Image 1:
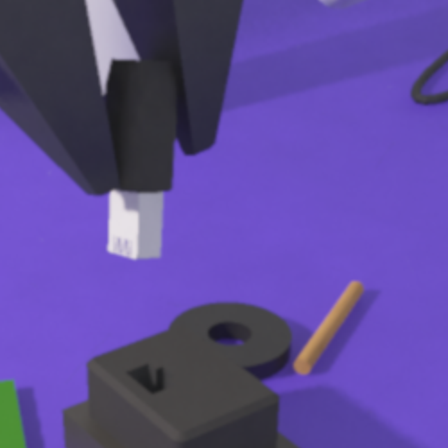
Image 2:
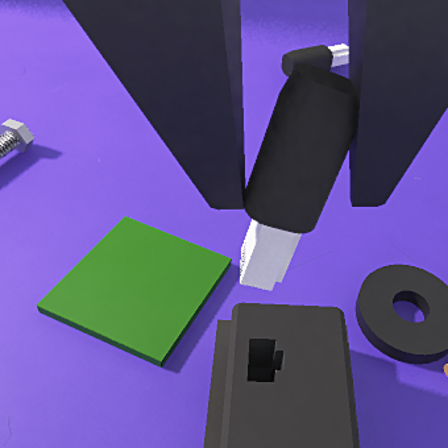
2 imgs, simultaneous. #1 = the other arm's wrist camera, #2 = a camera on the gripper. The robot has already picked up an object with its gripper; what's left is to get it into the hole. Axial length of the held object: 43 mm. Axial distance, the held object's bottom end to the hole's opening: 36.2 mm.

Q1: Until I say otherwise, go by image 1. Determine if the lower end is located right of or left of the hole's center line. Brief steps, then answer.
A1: Lower end at (134, 254), hole at (150, 378)
Gap along the axis ≈ 36.2 mm
Pushed straight in, it lands at (136, 384)
Its miss has a component of 13.5 px left
Scale that way ≈ 4.01 px/mm
Offset = 13.5 / 4.01 = 3.4 mm
Final answer: left
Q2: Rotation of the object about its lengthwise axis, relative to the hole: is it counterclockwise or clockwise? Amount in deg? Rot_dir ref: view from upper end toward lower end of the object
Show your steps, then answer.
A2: Across its lower end, its midline runs from (118, 255) to (149, 253)
Matched to the hole, that would run from (118, 255) to (149, 253)
So it's rolled about 0°
Final answer: 0°
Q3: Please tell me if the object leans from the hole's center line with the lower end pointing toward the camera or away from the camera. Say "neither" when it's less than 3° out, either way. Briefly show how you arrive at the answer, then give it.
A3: If it were straight, the object would be seen about 62° from end-on
It's seen about 81° from end-on
Its upper end leans 81 - 62 = 19° away from the camera, so its lower end points toward the camera
Final answer: toward
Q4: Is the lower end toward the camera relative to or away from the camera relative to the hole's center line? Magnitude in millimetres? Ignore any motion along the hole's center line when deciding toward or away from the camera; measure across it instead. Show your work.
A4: Image 1: lower end at (134, 254), hole at (150, 378)
Image 2: lower end at (255, 270), hole at (262, 359)
Let g be the gap along the axis, d the offset away from image 1's camera, and s the offset to the right in image 1
s ≈ -3.4 mm
In image 1 it looks 28.7 mm out along the axis: 0.83 g + 0.56 d = 28.7
In image 2 it looks -4.1 mm across the axis (right is positive): 0.46 d + 0.89 s = -4.1
Solving: g = 36.2 mm, d = -2.3 mm
Final answer: toward, 2.3 mm
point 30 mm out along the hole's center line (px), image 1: (148, 273)
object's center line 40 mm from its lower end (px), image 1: (141, 75)
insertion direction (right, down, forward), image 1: [0.00, 0.82, 0.57]
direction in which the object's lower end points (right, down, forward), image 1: [-0.05, 0.96, 0.27]
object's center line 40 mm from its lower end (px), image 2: (323, 96)
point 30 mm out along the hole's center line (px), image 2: (272, 288)
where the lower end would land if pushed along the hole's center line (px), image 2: (245, 359)
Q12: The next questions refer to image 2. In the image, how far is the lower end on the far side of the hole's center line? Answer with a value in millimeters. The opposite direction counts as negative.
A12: -0.4
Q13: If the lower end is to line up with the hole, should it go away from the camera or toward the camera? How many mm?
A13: away, 0.4 mm
